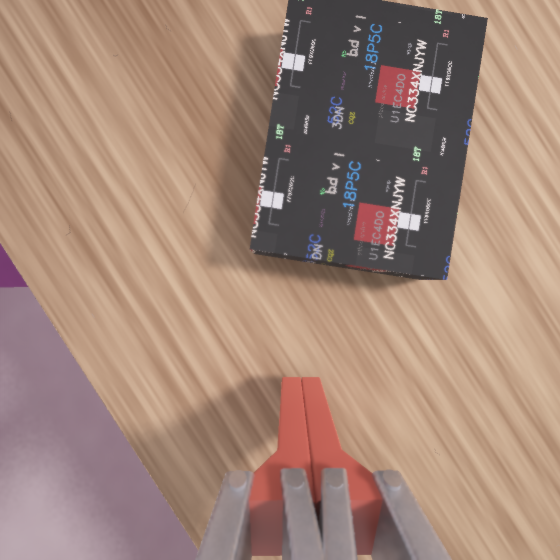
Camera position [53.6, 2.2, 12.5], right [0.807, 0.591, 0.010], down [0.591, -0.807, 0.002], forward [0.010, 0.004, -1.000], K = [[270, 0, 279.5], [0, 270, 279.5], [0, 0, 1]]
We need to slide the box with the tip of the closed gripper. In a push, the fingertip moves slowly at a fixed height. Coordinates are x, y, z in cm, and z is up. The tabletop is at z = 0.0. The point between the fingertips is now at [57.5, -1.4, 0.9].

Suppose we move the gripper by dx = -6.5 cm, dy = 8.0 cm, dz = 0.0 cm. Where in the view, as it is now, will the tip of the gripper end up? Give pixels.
[287, 158]

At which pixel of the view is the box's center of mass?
[361, 145]

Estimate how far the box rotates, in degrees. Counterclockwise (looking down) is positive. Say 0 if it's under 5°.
-28
